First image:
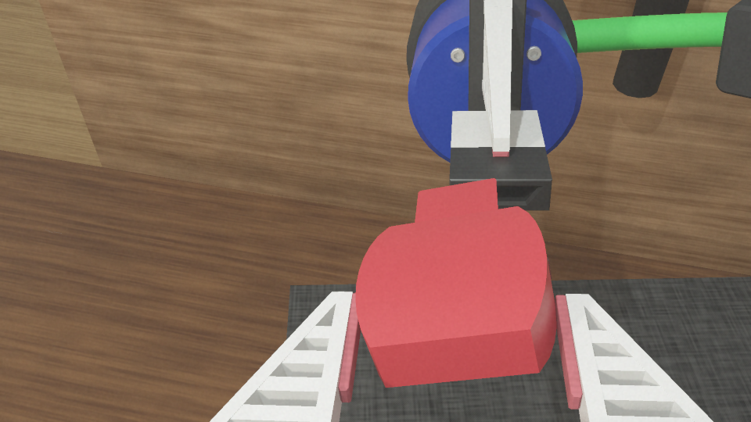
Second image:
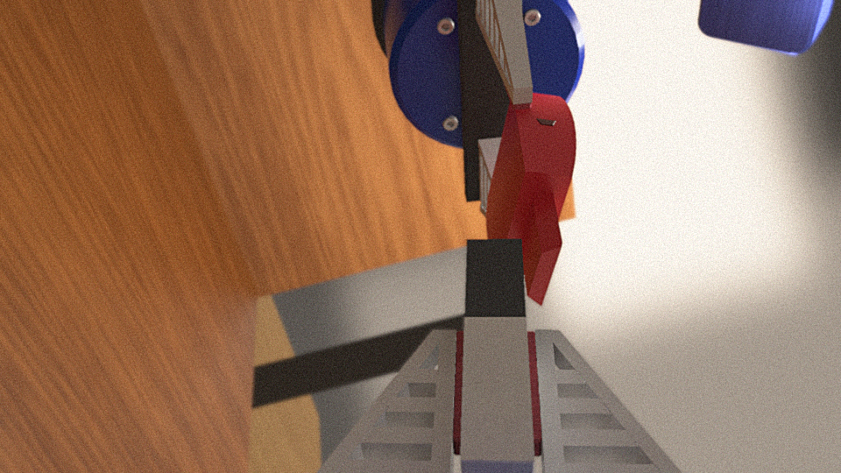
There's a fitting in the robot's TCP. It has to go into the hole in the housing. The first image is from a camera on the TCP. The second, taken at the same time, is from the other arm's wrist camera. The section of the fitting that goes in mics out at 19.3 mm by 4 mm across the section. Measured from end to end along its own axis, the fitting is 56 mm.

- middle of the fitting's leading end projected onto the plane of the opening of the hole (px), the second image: (547, 329)
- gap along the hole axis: 16 mm
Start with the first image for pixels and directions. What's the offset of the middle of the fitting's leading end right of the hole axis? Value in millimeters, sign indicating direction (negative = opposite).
-11
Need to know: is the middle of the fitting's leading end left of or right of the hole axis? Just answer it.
left
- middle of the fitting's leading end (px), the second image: (543, 276)
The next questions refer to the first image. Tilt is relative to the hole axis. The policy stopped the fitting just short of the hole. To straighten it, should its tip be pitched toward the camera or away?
Its tip should be pitched away from the camera.
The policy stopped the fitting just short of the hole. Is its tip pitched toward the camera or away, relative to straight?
Its tip is pitched toward the camera.
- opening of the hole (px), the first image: (499, 195)
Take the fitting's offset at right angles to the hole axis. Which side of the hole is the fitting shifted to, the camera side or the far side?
The camera side, 11 mm.
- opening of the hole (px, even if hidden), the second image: (494, 291)
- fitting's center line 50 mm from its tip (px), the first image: (454, 336)
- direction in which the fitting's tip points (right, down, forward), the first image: [0.12, -0.57, 0.81]
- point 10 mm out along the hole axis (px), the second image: (494, 256)
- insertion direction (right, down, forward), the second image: [-0.07, 0.65, -0.76]
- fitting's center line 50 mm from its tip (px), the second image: (523, 150)
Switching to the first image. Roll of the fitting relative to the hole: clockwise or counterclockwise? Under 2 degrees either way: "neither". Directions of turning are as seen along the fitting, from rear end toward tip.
counterclockwise
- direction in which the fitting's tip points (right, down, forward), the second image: [-0.02, 0.64, -0.77]
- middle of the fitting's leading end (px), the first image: (458, 190)
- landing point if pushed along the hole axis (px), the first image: (459, 161)
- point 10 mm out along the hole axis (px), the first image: (501, 215)
